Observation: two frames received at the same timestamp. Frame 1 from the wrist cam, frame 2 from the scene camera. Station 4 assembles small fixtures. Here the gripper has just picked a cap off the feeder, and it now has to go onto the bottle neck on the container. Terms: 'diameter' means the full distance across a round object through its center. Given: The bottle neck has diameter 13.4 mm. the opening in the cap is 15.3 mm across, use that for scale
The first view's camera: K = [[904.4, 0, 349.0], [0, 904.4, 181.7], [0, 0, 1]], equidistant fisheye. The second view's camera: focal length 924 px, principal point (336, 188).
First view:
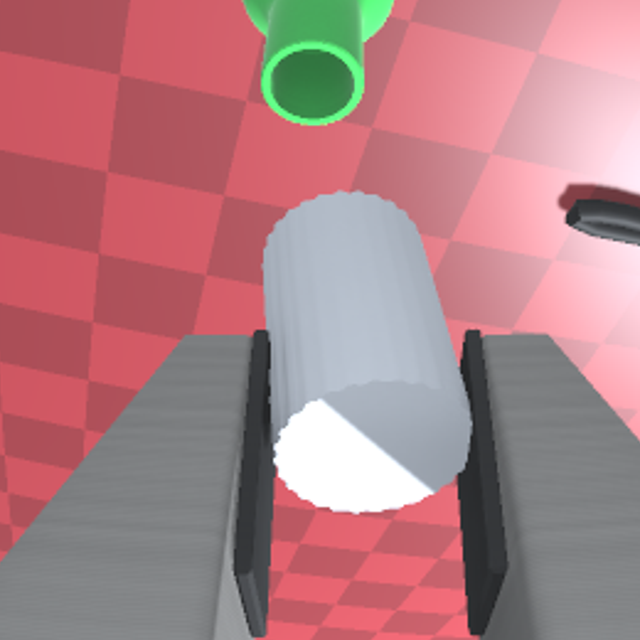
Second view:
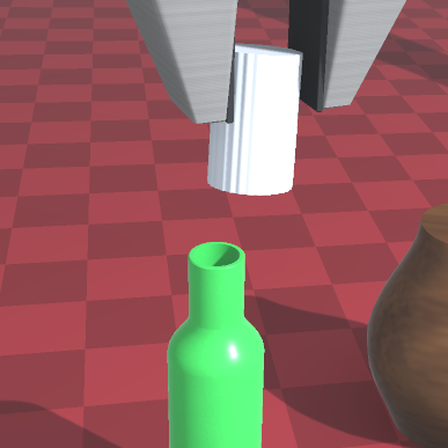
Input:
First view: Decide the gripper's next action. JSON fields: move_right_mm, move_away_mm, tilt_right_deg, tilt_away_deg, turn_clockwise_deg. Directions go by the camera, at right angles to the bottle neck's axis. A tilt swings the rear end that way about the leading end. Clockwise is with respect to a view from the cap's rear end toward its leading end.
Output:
{"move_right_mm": -4.4, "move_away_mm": -9.2, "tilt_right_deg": -6, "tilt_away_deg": 8, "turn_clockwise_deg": 0}
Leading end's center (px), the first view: (342, 258)
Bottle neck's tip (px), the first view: (312, 85)
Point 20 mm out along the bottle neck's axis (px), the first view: (306, 186)
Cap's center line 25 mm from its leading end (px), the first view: (369, 414)
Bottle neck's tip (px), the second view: (216, 254)
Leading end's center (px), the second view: (250, 183)
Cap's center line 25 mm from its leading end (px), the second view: (257, 71)
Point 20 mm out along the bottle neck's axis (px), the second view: (217, 178)
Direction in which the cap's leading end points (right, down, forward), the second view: [-0.09, 0.96, 0.25]
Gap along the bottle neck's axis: 2.20 cm
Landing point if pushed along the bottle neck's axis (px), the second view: (248, 269)
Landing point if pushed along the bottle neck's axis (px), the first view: (343, 142)
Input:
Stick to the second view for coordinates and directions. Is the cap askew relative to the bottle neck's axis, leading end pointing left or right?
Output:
Left
